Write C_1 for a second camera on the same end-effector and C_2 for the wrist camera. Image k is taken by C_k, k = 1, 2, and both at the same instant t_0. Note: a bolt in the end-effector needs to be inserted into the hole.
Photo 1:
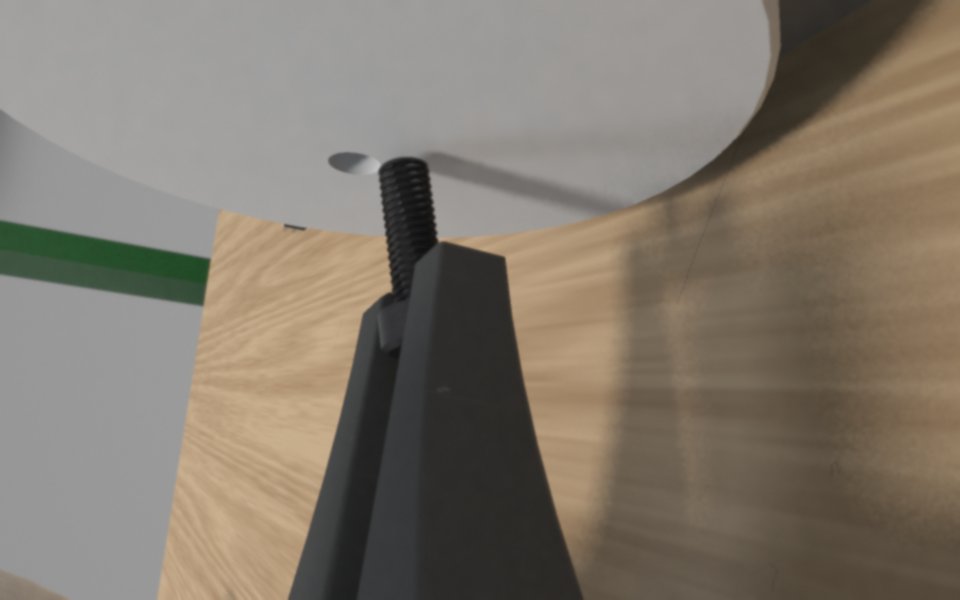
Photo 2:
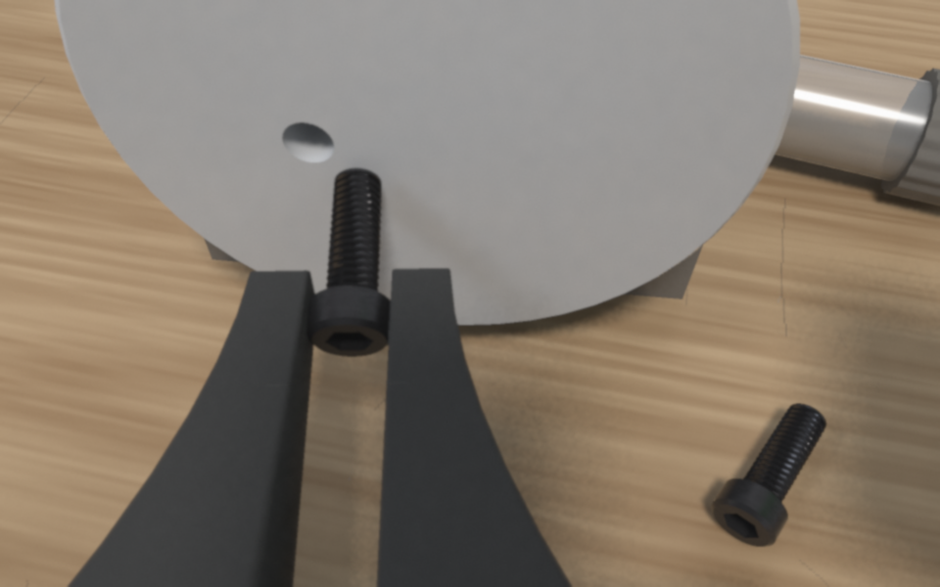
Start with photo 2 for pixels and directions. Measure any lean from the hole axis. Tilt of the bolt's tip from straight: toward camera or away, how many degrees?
Toward, 6°
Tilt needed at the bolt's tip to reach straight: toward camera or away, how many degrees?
Away, 6°
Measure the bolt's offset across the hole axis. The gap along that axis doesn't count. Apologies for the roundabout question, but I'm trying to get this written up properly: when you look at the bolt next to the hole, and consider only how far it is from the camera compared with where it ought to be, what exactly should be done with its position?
Move it closer to the camera
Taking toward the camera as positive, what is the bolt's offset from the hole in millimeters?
-2 mm
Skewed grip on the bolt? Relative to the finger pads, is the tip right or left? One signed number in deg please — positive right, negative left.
0
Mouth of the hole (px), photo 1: [354, 163]
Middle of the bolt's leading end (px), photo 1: [403, 167]
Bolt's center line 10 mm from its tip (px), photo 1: [413, 248]
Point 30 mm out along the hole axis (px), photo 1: [329, 415]
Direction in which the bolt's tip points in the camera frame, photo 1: [-0.14, -0.95, 0.29]
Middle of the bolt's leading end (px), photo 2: [358, 181]
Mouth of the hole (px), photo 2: [308, 143]
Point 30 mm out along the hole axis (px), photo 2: [240, 351]
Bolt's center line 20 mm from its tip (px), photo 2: [350, 327]
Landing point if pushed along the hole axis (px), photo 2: [360, 171]
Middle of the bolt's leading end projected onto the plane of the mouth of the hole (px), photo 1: [404, 153]
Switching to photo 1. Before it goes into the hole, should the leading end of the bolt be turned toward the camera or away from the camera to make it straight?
toward
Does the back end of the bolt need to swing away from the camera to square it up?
Yes
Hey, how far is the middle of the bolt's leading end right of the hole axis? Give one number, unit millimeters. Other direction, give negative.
6
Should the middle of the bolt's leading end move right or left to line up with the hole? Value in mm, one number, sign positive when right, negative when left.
-6
